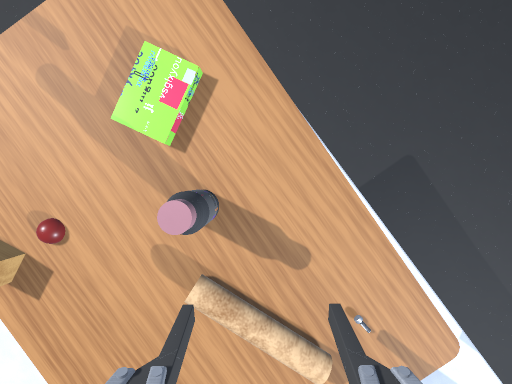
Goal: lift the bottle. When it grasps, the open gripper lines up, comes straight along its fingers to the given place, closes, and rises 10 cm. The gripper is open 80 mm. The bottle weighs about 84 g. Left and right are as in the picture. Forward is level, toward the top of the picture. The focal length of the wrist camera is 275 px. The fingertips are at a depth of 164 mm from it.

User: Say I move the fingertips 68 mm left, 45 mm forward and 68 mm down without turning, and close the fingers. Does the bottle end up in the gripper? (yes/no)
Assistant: yes

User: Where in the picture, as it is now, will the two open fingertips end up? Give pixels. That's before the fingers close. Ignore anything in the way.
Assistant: (132, 221) and (227, 220)

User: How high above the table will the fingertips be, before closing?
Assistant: 97 mm

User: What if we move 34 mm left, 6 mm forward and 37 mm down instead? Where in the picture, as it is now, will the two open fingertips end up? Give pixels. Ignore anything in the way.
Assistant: (159, 280) and (268, 279)

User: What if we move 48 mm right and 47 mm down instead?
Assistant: (271, 284) and (375, 283)

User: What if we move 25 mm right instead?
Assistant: (236, 313) and (370, 312)

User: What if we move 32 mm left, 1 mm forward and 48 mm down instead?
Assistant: (167, 281) and (271, 280)

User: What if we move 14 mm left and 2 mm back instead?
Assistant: (171, 315) and (305, 314)

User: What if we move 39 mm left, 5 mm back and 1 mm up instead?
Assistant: (129, 321) and (263, 320)

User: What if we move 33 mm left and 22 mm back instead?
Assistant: (139, 349) and (272, 348)
